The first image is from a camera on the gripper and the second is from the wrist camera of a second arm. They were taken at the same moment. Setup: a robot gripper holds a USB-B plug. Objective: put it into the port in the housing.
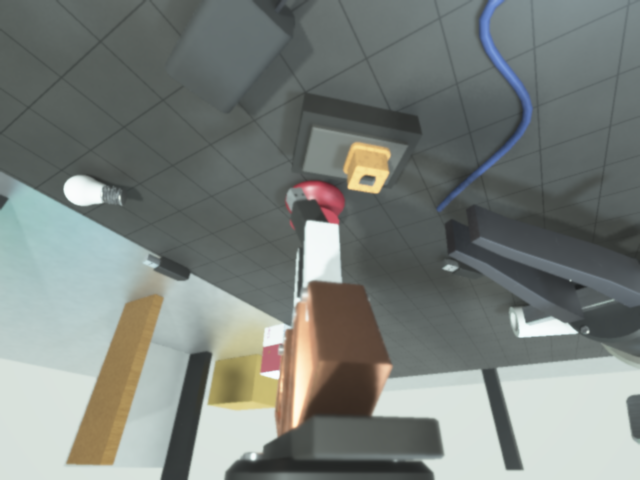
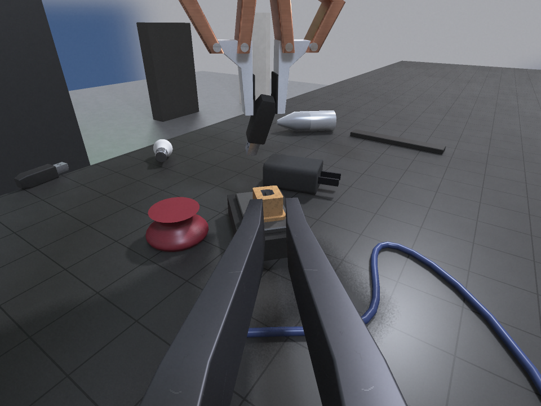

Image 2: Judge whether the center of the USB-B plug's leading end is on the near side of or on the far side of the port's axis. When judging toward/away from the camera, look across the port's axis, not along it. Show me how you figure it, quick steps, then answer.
Image 2: tip at (250, 152), port at (267, 192)
Image 1: tip at (294, 193), port at (367, 180)
Let g be the gap along the axis, d the offset away from image 2's camera, and s the offset to the right in image 2
s ≈ -11.0 mm
In image 2 it looks 28.5 mm out along the axis: 0.88 g + 0.47 d + 0.01 s = 28.5
In image 1 it looks -35.4 mm across the axis (right is positive): -0.83 d + 0.56 s = -35.4
Solving: g = 13.7 mm, d = 35.2 mm
Answer: far side
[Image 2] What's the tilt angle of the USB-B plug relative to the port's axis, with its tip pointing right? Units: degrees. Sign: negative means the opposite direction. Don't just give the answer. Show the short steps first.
Tip at (250, 152)
30 mm back along its center line: (262, 116)
If it were straight, that would be at (249, 109)
The difference has a component of 12.2 px right
At about 1.53 px/mm, that's 12.2 / 1.53 = 8.0 mm
Its rear end leans asin(8.0 / 30) = 15° that way, so its tip points left
Answer: -15
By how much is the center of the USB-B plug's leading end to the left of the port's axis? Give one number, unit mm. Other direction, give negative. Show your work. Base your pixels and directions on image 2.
Tip at (250, 152), port at (267, 192)
Gap along the axis ≈ 13.7 mm
Pushed straight in, it lands at (251, 170)
Its miss has a component of 16.1 px left
Scale that way ≈ 1.46 px/mm
Offset = 16.1 / 1.46 = 11.0 mm
Answer: +11.0
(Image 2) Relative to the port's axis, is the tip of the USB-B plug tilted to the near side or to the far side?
far side
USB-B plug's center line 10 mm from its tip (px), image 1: (301, 206)
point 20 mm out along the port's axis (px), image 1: (370, 210)
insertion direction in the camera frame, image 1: [0.02, -0.83, 0.56]
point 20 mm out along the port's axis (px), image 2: (267, 163)
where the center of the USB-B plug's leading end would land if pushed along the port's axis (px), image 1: (296, 173)
